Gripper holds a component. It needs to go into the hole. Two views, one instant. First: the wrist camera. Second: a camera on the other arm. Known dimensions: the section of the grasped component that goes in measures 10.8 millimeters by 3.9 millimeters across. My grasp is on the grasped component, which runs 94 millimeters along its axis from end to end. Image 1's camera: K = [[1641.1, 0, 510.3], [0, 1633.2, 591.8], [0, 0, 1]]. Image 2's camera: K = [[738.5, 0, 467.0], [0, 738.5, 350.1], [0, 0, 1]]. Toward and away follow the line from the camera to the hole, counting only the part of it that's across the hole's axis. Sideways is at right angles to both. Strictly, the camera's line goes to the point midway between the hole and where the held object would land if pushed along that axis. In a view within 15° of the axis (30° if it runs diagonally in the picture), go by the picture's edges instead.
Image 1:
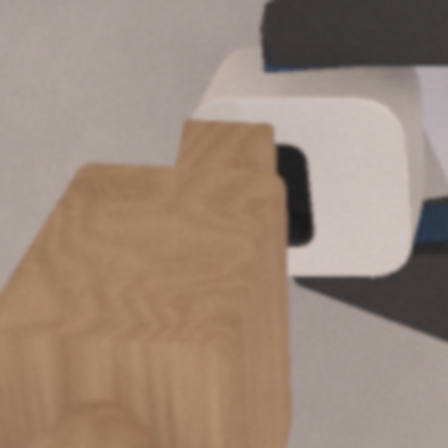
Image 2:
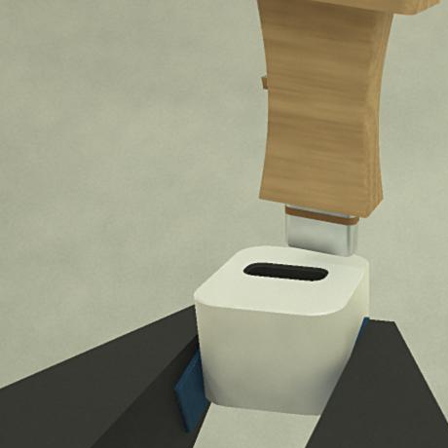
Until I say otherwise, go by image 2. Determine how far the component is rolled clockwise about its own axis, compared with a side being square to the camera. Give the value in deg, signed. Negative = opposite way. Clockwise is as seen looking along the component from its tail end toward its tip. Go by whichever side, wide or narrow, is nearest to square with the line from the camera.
18
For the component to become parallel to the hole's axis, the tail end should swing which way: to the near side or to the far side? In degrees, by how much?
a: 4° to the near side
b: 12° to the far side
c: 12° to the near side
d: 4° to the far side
d
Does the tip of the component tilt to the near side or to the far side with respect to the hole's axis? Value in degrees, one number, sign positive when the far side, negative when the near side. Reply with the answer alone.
4
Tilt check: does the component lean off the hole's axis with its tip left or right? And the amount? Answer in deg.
Left, 3°
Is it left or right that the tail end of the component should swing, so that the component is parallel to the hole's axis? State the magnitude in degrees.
Left, 3°
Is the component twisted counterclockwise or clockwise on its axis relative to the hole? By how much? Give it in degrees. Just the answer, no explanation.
Clockwise, 4°
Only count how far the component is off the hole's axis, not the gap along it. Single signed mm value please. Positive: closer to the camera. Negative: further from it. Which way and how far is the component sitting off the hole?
-2.5
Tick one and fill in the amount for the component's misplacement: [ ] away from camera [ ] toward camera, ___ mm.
Away from camera, 2.5 mm
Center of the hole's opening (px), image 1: (287, 196)
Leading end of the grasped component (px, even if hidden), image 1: (242, 170)
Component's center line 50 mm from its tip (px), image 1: (159, 379)
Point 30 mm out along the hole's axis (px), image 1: (234, 327)
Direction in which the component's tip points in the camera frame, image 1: [0.01, -0.57, 0.82]
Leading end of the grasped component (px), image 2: (321, 247)
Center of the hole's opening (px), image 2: (286, 271)
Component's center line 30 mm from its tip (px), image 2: (326, 36)
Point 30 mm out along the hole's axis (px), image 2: (275, 57)
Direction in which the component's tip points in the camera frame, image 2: [-0.12, 0.85, 0.51]
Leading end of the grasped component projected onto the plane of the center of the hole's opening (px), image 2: (321, 265)
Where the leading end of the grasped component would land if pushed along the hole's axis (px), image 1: (247, 159)
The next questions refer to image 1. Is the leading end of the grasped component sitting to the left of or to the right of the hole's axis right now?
Left
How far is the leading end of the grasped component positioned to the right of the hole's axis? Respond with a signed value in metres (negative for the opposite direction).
-0.0055
